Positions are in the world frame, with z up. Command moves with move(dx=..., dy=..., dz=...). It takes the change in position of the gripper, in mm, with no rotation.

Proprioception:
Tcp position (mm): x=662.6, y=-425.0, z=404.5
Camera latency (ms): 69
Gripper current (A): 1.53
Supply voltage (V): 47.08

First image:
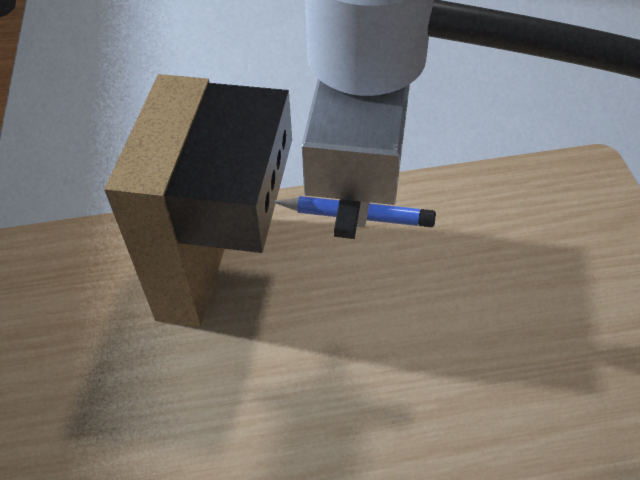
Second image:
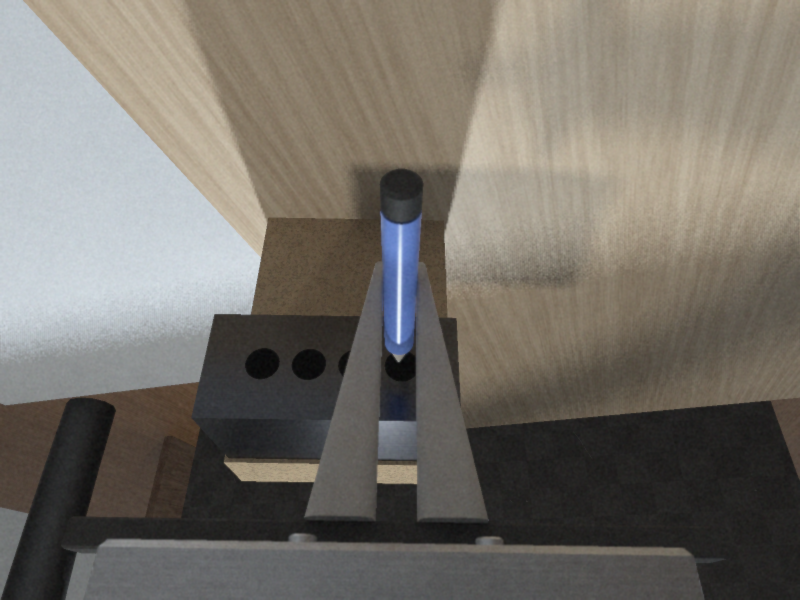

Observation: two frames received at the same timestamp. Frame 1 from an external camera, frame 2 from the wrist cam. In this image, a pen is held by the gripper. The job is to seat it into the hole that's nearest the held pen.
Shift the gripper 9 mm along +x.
move(dx=9.0, dy=0.0, dz=0.0)
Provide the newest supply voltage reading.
47.08 V
